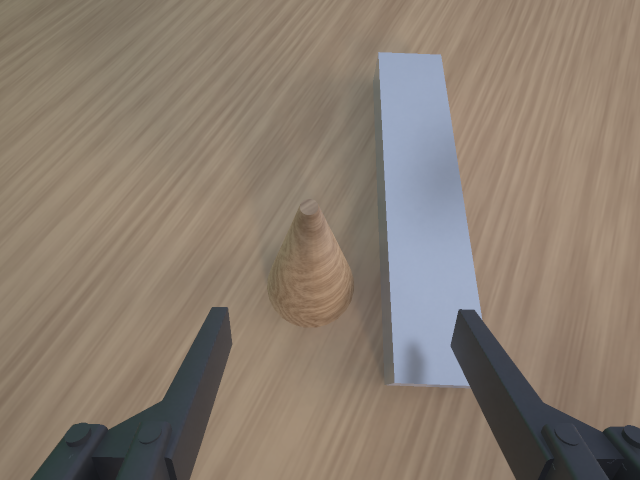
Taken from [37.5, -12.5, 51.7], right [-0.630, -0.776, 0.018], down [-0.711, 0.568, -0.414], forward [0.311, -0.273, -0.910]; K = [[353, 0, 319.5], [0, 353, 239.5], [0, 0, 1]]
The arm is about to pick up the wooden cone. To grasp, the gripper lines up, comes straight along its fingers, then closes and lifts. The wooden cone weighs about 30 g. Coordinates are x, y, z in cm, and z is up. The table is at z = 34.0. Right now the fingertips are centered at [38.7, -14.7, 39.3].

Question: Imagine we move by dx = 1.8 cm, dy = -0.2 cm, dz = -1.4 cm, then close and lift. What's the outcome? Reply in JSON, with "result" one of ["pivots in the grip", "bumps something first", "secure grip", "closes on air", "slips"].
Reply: {"result": "closes on air"}

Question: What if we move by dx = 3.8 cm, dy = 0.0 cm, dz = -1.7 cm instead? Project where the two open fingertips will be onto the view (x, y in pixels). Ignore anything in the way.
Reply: [189, 264] and [372, 266]

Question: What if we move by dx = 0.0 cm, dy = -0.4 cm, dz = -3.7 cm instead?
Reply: [256, 336] and [429, 338]
